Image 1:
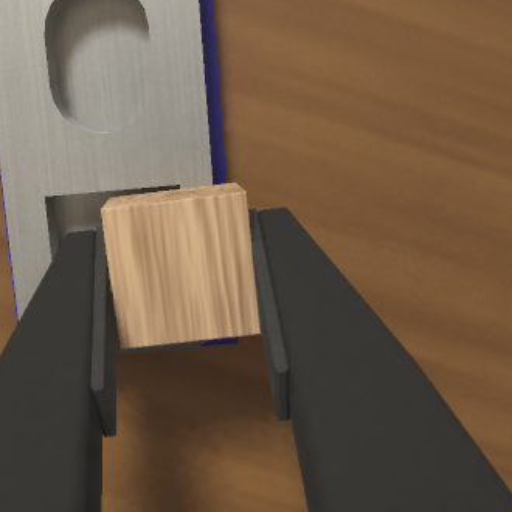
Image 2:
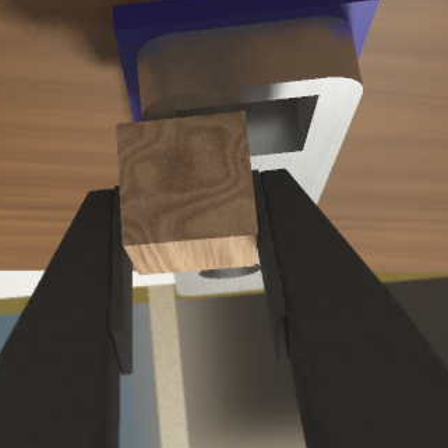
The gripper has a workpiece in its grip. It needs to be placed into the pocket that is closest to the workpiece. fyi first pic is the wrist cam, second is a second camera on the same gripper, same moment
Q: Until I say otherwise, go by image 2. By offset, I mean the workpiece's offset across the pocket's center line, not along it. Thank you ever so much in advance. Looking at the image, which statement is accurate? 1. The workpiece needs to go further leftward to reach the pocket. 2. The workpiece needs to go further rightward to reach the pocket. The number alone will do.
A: 2
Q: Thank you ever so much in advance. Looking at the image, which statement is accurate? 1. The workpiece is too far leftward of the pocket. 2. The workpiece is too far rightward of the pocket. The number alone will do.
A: 1
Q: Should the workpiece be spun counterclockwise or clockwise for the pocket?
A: Clockwise
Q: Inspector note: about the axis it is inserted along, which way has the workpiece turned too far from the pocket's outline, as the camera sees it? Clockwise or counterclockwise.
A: counterclockwise
